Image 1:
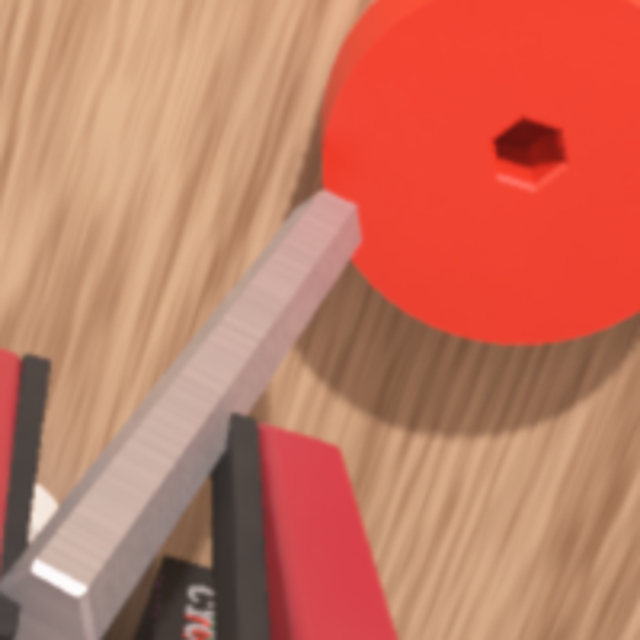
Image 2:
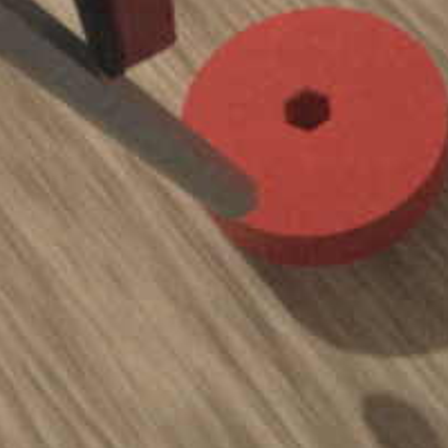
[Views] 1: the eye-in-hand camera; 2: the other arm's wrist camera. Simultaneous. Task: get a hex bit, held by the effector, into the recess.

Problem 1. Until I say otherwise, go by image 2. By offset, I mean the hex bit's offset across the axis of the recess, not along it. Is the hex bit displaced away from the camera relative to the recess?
No

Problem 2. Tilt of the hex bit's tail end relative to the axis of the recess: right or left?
left

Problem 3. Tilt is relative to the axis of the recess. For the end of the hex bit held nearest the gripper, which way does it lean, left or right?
left

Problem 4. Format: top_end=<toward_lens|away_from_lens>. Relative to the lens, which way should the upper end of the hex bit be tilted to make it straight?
top_end=away_from_lens

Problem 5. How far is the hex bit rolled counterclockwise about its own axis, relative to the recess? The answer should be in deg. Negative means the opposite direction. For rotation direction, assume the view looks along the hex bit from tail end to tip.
-0.9

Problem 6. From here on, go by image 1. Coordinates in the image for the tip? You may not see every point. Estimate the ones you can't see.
[329, 223]

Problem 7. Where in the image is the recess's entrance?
[528, 153]

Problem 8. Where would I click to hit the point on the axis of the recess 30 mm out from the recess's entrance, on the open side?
[572, 310]

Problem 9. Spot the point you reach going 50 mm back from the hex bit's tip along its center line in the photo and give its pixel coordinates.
[162, 453]

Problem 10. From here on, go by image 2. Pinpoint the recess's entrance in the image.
[308, 109]

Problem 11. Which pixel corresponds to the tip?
[238, 199]

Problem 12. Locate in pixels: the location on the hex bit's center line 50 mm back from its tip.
[44, 50]

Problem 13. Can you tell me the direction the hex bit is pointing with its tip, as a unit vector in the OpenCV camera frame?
[0.27, 0.40, 0.87]

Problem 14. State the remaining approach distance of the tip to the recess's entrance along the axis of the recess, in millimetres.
7 mm

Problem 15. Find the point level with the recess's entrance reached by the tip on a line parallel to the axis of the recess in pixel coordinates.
[246, 222]

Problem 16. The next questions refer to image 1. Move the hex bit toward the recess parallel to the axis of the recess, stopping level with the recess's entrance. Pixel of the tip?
[328, 191]
